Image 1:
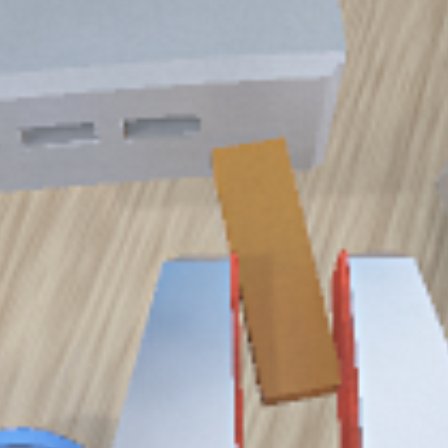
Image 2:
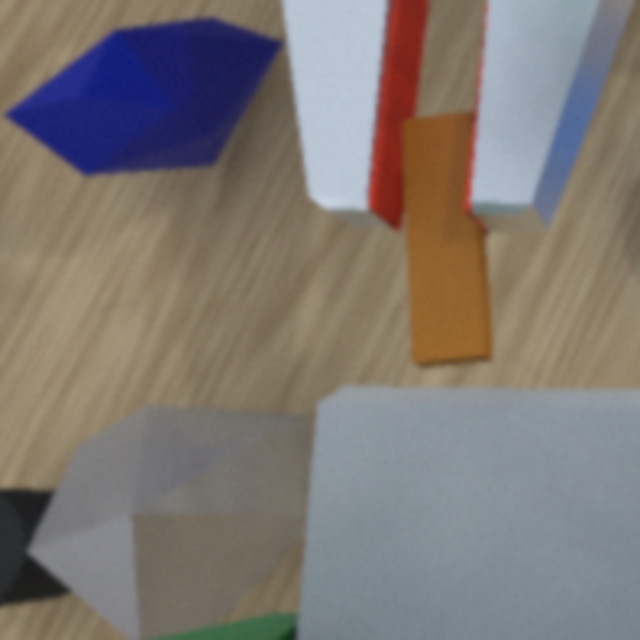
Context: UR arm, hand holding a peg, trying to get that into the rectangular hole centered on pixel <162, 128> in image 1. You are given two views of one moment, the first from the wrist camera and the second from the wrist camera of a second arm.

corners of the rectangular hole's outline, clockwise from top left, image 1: (123, 121), (199, 115), (200, 134), (127, 139)
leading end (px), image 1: (247, 152)
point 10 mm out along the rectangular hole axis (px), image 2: (538, 312)
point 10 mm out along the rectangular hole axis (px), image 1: (167, 204)
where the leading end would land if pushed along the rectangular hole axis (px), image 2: (451, 397)

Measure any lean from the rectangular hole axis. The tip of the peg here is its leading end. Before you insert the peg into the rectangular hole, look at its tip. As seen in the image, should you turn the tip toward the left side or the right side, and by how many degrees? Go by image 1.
The right side, 7 degrees

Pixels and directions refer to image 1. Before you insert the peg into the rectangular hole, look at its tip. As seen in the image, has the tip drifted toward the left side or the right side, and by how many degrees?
The left side, 7 degrees
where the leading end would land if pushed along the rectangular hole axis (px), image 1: (244, 121)
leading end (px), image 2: (453, 361)
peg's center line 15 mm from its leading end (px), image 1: (274, 270)
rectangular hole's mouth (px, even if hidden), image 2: (534, 399)
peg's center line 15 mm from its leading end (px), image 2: (446, 236)
